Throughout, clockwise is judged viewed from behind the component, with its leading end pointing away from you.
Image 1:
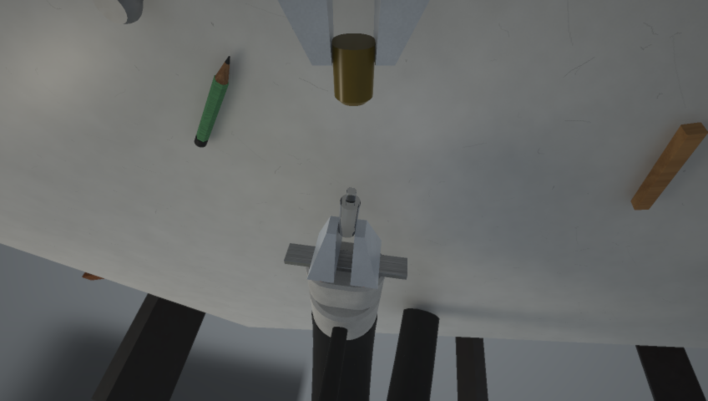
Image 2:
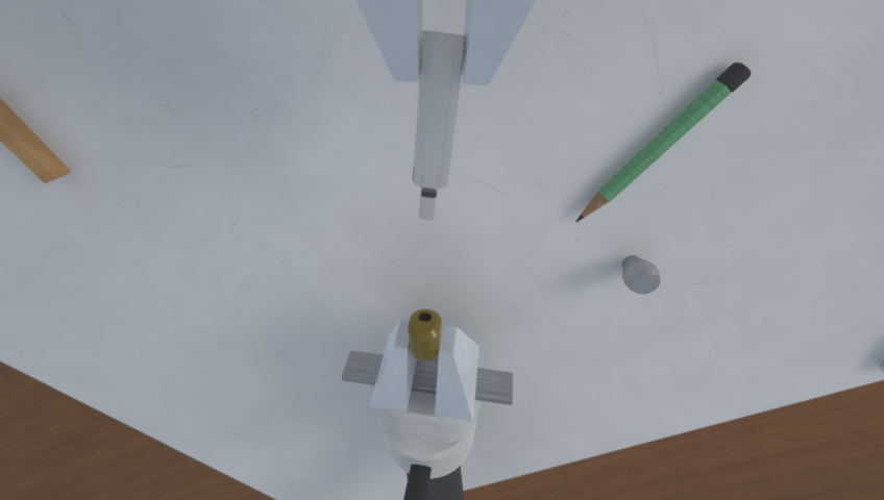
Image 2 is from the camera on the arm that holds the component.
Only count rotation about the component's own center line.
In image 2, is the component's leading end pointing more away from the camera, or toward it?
Away
